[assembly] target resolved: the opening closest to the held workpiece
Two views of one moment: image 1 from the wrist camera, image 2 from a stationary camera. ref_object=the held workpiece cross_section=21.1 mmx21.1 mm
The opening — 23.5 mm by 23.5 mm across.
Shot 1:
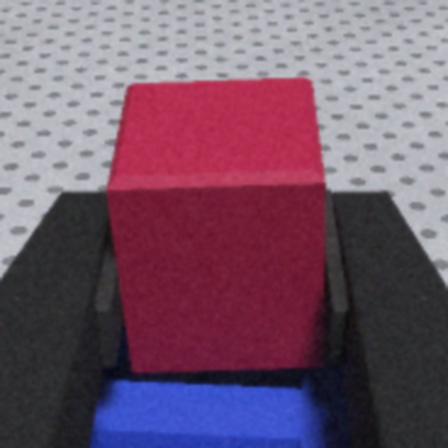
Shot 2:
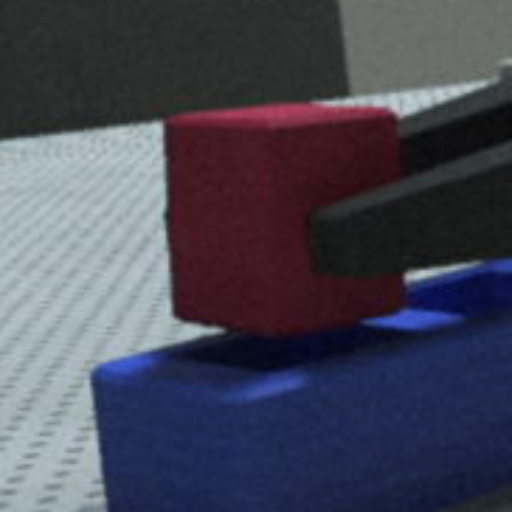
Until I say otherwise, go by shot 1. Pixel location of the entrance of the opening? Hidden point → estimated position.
[207, 321]

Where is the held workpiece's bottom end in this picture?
[228, 314]

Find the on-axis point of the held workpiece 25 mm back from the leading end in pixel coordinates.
[217, 133]

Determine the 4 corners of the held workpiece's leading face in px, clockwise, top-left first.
[154, 267], [304, 262], [313, 367], [142, 372]

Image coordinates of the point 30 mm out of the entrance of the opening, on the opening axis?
[202, 97]

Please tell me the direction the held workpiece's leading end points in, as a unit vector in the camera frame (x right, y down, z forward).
[0.04, 0.80, 0.60]

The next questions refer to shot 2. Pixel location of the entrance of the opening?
[293, 343]

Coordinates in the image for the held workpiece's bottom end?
[289, 318]

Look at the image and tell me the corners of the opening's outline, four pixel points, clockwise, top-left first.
[164, 356], [312, 316], [425, 330], [272, 374]

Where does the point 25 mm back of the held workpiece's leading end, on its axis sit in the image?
[279, 121]

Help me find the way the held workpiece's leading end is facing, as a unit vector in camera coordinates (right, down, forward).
[0.05, 1.00, -0.01]

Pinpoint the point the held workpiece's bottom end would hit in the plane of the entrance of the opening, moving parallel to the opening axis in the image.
[291, 338]

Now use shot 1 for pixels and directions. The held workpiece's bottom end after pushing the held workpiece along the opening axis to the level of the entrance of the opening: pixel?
[228, 330]

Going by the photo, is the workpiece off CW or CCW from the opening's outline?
It's off 4° CCW.

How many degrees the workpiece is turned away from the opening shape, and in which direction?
4° counterclockwise

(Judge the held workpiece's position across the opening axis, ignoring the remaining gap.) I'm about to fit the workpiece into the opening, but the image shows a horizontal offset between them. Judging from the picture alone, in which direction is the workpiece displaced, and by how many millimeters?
Right, 2.6 mm.

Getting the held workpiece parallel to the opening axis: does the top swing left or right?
Right

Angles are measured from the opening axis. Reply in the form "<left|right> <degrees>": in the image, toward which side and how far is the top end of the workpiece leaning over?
left 2

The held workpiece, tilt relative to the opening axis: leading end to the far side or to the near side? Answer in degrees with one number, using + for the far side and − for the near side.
+4

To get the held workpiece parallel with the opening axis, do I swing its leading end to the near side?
Yes

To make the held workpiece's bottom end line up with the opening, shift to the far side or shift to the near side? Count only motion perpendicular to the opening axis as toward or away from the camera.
Far side

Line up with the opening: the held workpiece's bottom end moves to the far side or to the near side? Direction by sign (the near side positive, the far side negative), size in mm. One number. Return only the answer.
-1.9

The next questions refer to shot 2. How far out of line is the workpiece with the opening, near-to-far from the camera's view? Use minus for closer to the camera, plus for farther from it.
+3.2 mm

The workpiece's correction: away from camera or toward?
Toward the camera.

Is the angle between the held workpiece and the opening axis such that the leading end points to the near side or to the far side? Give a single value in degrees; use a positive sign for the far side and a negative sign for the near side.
-1
